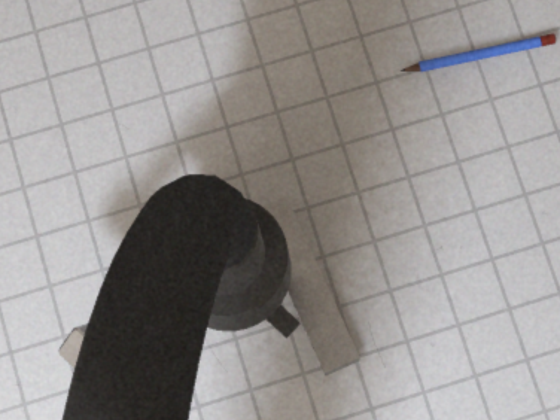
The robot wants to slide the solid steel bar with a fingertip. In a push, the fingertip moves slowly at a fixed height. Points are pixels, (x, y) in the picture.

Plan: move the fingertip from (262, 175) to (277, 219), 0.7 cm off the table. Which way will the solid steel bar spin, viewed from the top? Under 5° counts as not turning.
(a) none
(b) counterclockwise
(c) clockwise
a
